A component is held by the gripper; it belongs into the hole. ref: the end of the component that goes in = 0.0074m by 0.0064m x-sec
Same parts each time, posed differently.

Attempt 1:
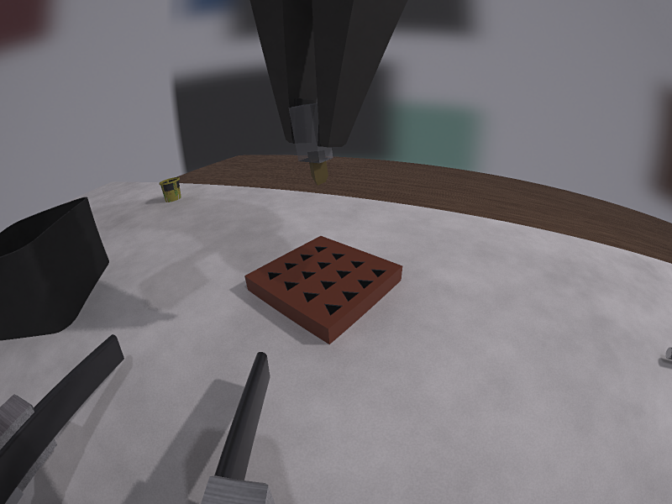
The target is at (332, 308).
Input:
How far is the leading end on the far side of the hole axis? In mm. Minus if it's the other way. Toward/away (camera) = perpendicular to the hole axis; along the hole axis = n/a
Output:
1
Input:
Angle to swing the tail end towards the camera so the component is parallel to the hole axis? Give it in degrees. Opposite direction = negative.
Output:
-3
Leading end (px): (319, 183)
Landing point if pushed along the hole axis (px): (326, 307)
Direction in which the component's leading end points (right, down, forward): [0.13, 0.83, 0.54]

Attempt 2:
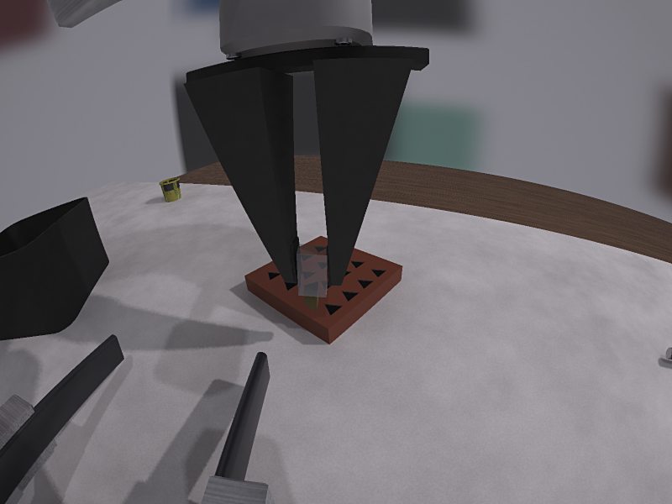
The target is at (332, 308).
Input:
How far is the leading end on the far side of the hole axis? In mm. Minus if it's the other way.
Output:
-9
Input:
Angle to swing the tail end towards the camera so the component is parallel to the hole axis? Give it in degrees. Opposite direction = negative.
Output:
-4
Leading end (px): (313, 307)
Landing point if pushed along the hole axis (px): (314, 321)
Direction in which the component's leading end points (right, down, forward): [-0.04, 0.84, 0.54]

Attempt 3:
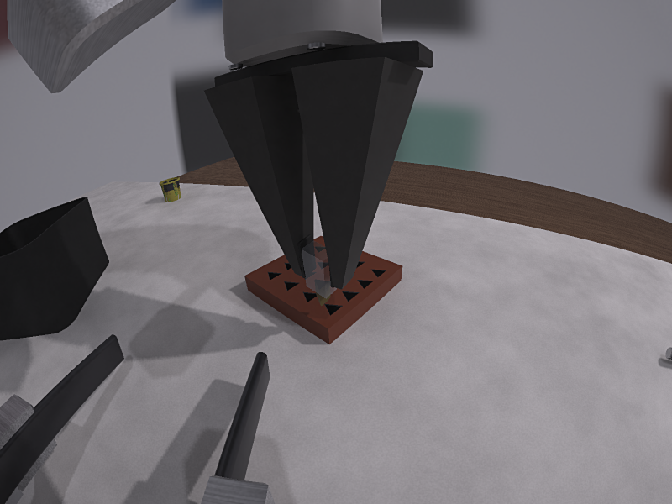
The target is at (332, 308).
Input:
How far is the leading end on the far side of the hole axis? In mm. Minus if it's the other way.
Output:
-4
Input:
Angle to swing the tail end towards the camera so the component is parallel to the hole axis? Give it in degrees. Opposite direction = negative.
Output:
-10
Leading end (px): (322, 302)
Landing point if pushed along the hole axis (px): (323, 314)
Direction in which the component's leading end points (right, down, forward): [0.02, 0.77, 0.63]

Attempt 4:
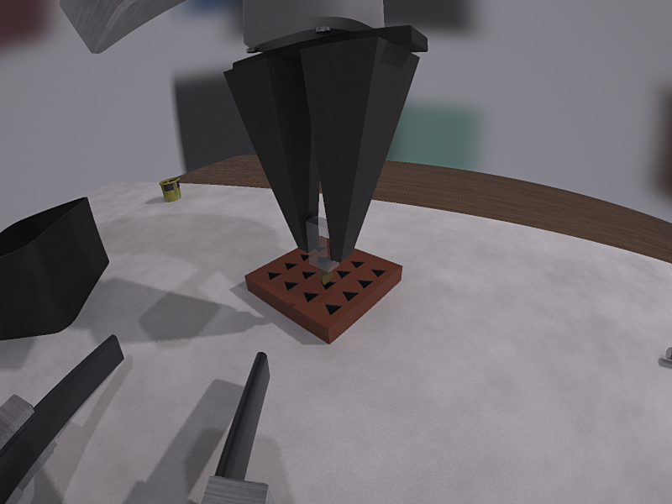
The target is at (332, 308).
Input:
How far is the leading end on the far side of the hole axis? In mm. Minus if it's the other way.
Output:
3
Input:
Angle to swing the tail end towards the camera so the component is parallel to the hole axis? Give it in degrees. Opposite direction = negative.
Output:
-1
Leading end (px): (325, 282)
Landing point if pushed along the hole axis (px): (326, 305)
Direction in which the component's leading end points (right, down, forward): [0.02, 0.86, 0.50]

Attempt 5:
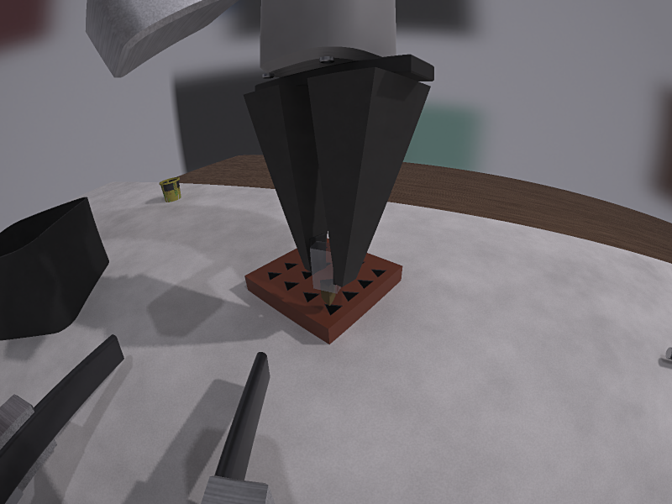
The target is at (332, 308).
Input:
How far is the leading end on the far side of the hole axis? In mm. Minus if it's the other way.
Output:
0
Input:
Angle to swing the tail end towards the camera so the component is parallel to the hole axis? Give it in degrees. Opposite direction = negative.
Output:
0
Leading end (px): (329, 302)
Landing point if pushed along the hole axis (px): (329, 309)
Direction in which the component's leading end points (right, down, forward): [0.03, 0.87, 0.49]

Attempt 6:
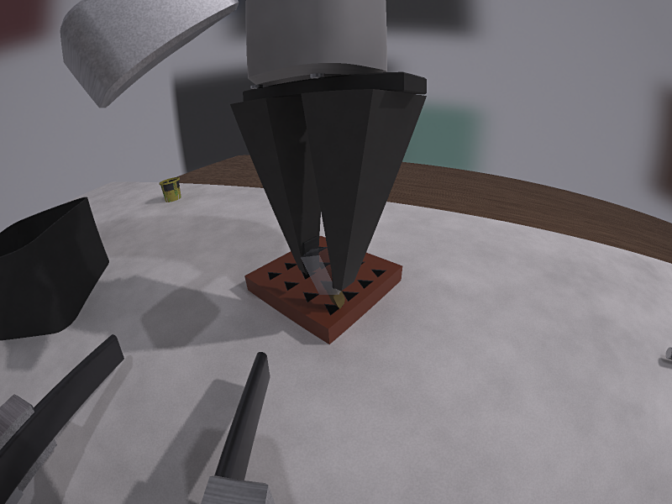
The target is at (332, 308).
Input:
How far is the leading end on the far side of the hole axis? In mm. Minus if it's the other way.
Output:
0
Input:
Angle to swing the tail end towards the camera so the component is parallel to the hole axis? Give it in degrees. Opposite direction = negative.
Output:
8
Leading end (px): (340, 306)
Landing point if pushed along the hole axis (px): (340, 307)
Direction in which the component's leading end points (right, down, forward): [0.38, 0.86, 0.35]

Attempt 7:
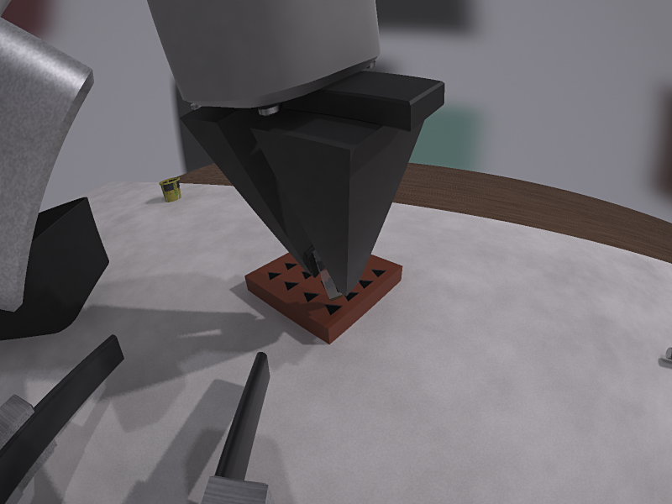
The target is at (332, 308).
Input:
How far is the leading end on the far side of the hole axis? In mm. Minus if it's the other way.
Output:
2
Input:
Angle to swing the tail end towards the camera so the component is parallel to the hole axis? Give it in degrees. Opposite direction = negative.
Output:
-20
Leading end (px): (335, 297)
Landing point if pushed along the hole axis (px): (336, 305)
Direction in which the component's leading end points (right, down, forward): [0.14, 0.64, 0.76]

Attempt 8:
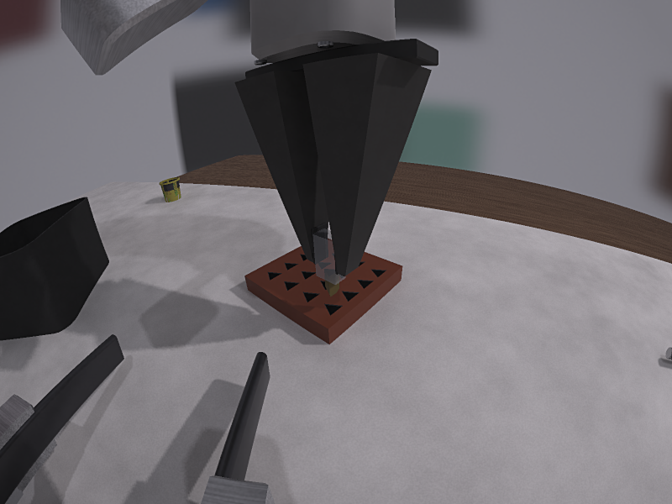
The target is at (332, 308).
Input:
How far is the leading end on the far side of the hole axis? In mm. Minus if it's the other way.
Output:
0
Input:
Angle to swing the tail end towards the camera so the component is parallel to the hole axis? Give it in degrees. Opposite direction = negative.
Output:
0
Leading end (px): (331, 293)
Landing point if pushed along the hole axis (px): (332, 308)
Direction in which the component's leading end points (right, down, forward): [0.03, 0.87, 0.49]
